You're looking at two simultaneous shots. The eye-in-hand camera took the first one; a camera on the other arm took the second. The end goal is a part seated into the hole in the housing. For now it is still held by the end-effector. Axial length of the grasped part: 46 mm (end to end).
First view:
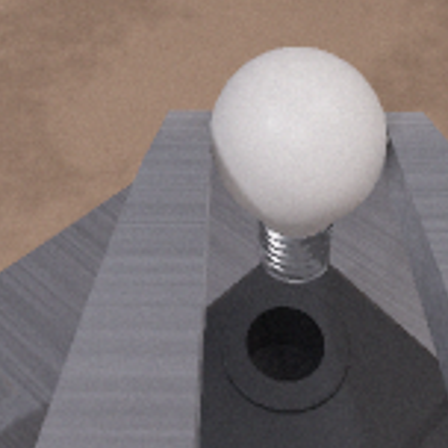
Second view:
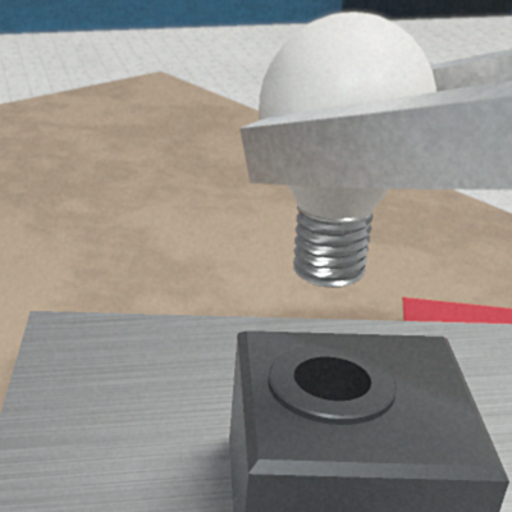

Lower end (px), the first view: (294, 253)
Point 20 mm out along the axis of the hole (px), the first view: (289, 283)
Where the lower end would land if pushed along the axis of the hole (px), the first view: (289, 319)
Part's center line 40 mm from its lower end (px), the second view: (350, 54)

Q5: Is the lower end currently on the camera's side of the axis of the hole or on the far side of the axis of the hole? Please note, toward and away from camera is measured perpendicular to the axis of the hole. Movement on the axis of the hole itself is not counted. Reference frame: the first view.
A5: Far side

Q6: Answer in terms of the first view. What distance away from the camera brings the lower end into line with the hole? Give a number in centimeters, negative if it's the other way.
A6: -0.50
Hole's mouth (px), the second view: (332, 378)

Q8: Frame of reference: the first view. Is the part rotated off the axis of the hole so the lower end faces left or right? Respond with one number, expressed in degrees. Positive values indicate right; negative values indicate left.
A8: +1.6
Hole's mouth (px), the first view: (285, 343)

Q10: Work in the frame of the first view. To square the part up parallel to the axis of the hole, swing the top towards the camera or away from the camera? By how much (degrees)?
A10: Towards, 1.2 deg

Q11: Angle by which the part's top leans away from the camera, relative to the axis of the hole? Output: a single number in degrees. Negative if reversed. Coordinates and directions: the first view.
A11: +1.2
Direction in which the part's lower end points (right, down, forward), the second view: [0.02, 0.81, 0.58]
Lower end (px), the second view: (328, 271)
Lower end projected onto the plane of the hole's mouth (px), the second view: (315, 366)
